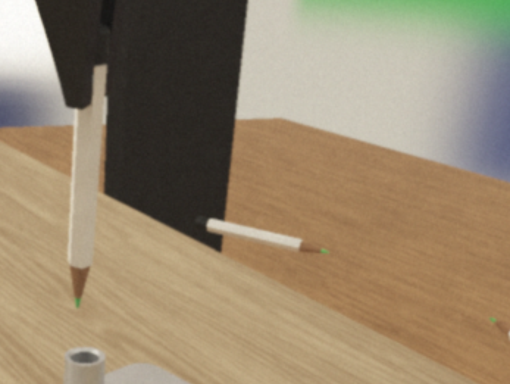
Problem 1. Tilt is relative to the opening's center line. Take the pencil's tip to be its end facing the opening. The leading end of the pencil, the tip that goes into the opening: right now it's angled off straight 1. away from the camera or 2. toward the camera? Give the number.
1
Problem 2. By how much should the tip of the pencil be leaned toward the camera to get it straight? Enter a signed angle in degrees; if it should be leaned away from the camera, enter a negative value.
12.2°
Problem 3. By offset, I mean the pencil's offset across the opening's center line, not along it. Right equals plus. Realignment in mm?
3.7 mm
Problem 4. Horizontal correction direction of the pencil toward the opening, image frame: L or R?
R
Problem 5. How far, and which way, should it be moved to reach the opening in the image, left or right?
3.7 mm right
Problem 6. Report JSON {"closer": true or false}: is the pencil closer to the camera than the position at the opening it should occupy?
{"closer": false}
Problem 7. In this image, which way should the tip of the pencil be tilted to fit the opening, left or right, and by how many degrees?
Right, 2.0 degrees
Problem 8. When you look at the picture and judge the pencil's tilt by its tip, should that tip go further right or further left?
The tip should go further right.
